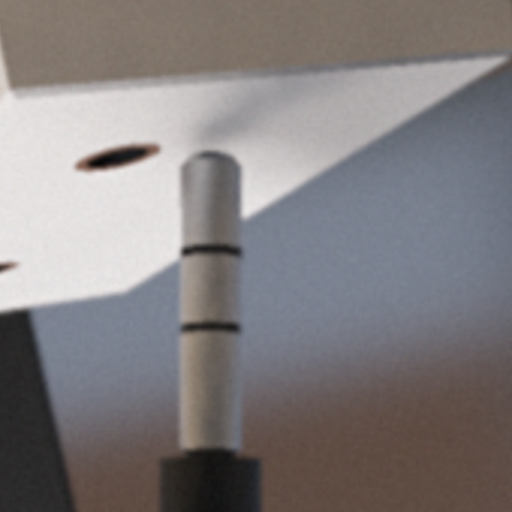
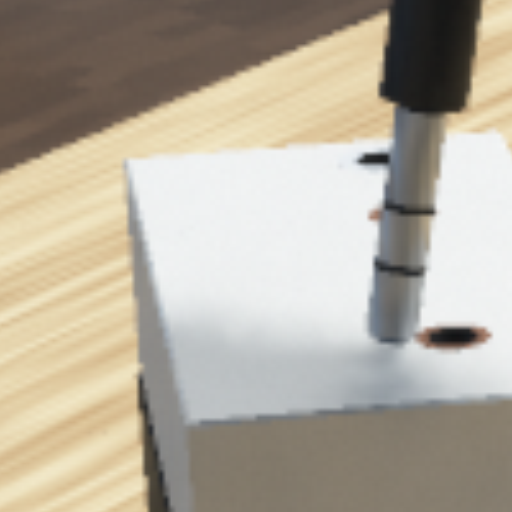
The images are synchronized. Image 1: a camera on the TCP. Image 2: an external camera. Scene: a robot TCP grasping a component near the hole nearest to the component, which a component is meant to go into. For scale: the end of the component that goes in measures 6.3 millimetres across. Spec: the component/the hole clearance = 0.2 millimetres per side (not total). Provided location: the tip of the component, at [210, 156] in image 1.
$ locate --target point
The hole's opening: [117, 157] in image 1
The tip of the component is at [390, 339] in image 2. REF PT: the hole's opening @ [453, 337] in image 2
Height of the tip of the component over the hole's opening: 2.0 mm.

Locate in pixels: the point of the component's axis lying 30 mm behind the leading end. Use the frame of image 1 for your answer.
[210, 458]
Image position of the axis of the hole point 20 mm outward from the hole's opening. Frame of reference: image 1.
[159, 356]
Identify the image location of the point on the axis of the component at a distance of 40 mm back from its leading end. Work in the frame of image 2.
[434, 19]
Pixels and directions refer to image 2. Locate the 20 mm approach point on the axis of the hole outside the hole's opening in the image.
[445, 183]
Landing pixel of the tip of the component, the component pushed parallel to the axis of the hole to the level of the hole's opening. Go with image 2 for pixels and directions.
[390, 354]
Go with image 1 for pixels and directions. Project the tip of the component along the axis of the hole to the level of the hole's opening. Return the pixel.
[206, 136]
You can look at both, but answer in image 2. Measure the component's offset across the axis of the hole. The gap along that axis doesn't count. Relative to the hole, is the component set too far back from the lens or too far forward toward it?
Too far forward toward the lens, 5.2 mm.
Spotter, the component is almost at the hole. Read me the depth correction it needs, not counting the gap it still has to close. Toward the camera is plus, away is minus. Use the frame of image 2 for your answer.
-5.2 mm
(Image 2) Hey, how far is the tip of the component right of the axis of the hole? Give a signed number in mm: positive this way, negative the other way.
-7.7
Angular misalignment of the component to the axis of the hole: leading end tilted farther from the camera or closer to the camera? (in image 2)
Closer
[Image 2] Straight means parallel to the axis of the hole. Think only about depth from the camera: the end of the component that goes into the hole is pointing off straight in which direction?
Toward the camera
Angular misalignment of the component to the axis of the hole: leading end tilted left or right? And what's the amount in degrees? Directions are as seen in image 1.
Right, 12.1°
